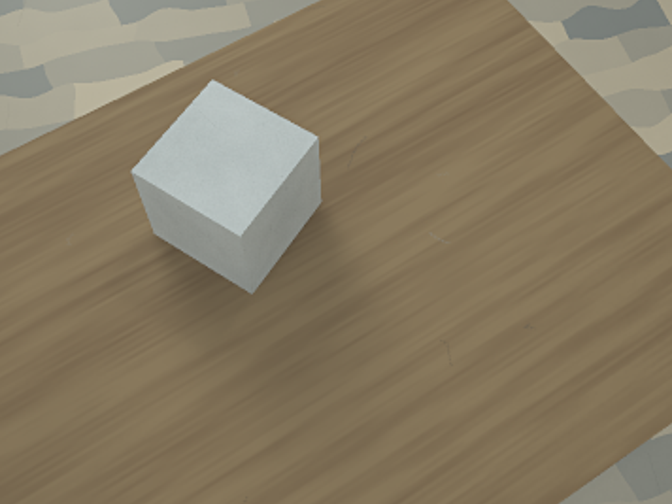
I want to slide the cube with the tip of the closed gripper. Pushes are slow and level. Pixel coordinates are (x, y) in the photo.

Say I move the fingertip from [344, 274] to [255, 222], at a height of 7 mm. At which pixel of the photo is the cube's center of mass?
[232, 187]

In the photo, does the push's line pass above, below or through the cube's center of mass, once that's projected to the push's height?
Through it

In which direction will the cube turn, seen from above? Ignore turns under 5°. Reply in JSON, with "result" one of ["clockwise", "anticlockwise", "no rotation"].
{"result": "no rotation"}
